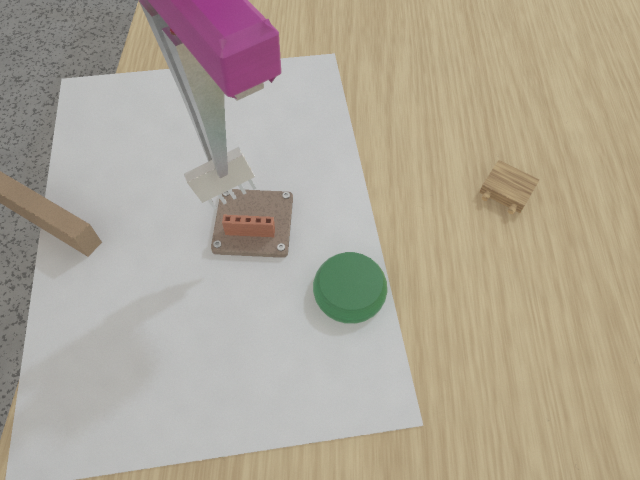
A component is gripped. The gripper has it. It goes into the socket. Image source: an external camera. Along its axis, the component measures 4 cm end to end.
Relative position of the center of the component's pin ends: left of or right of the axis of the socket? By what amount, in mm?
6.3 mm left

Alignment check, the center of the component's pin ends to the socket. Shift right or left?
Right

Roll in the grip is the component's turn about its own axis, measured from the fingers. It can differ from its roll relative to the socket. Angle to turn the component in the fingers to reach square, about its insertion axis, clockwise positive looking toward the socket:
-11°

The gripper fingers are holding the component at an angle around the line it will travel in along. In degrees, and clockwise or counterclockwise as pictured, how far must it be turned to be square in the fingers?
11 degrees, counterclockwise

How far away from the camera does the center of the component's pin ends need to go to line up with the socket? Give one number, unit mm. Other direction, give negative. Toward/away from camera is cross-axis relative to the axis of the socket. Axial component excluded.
0.3

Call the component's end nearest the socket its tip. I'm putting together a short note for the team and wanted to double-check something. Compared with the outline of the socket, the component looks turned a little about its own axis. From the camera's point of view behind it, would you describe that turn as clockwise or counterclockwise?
Counterclockwise

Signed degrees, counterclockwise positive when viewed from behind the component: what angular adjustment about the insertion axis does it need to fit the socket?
-26

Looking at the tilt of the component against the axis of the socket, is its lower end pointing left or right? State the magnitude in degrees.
14° right

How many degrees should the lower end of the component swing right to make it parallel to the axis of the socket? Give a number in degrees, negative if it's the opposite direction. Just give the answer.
-14
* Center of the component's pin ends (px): (234, 197)
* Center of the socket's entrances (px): (247, 219)
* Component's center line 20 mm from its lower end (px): (224, 181)
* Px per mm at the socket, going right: 1.3
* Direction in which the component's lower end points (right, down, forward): [0.23, 0.49, 0.84]
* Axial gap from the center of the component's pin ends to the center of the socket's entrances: 32.0 mm
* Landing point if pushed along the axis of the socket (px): (240, 221)
